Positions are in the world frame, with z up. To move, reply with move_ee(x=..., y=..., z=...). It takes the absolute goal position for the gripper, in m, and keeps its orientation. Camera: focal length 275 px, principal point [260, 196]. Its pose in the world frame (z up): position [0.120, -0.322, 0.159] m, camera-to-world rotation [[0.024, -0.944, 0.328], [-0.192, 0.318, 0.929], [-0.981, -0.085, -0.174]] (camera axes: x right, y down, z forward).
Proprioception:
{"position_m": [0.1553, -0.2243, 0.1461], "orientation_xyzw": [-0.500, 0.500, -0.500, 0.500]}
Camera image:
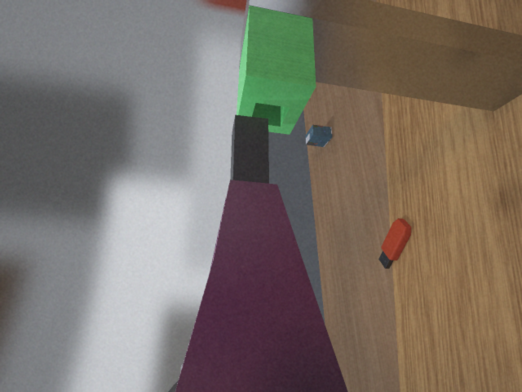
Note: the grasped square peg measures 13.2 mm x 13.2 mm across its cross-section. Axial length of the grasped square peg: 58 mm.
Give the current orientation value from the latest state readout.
[-0.500, 0.500, -0.500, 0.500]

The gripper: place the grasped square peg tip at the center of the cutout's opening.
move_ee(x=0.1612, y=-0.2250, z=0.1380)
